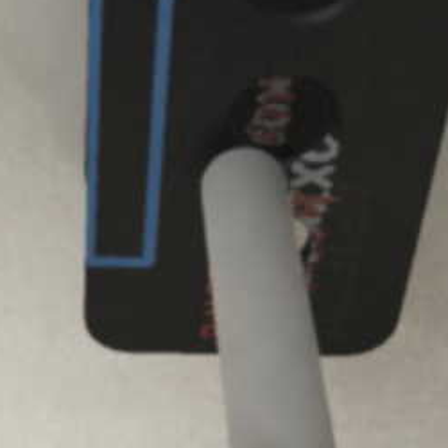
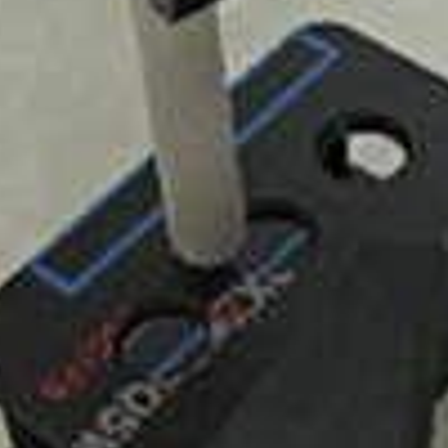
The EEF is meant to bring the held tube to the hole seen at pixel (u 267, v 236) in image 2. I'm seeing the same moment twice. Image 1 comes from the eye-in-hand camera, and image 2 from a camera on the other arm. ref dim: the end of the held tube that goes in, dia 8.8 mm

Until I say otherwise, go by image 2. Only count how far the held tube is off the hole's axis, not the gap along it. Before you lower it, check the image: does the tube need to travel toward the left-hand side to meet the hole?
No
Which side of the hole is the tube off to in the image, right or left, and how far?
Left, 6.7 mm
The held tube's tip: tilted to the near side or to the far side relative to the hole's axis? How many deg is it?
0°
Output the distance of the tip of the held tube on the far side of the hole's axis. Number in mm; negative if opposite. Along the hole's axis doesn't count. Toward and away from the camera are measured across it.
-0.9
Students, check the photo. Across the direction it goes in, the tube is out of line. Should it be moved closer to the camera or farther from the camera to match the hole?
Farther
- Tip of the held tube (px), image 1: (242, 178)
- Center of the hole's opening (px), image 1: (283, 123)
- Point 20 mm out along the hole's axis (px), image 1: (308, 248)
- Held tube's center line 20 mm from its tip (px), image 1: (261, 309)
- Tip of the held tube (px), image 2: (209, 239)
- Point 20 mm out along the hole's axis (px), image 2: (253, 121)
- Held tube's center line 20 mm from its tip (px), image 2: (191, 122)
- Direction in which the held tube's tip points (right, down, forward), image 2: [0.00, 0.73, 0.68]
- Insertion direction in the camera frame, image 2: [0.00, 0.73, 0.68]
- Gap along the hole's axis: 2.3 mm
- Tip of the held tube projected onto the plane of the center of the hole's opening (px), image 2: (211, 251)
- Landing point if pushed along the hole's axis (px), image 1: (240, 165)
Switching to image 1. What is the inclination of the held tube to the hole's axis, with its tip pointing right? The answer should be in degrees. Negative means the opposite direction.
0
